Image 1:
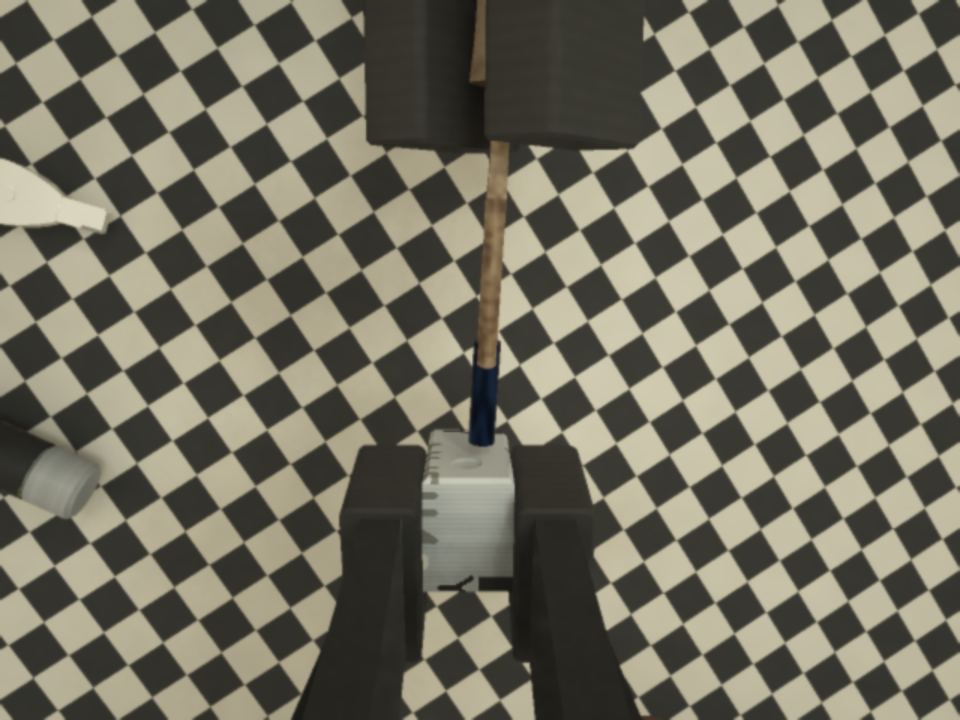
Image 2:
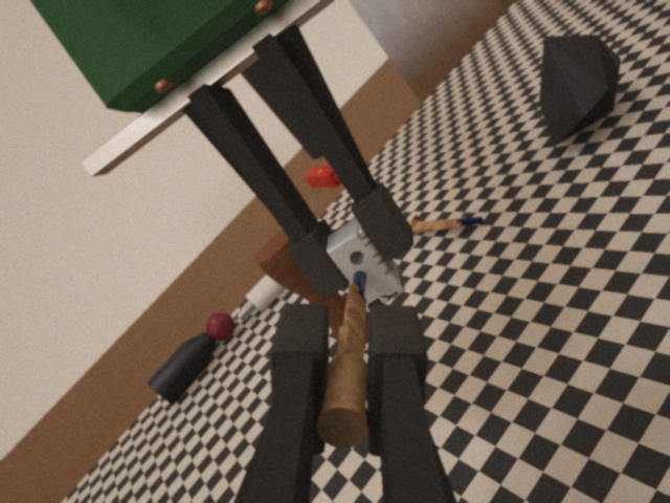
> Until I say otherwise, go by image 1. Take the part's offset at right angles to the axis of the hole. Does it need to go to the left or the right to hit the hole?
left

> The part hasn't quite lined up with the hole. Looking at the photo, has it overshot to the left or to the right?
It has overshot to the right.

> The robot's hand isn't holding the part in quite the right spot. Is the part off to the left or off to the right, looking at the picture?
It's off to the right.

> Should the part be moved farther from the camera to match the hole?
No

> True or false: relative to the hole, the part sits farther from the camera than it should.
True

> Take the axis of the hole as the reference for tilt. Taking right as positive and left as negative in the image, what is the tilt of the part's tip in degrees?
-3°

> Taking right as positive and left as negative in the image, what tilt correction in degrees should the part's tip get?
3°

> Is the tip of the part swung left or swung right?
It's swung left.

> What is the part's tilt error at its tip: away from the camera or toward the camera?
The tip is off by 2° away from the camera.
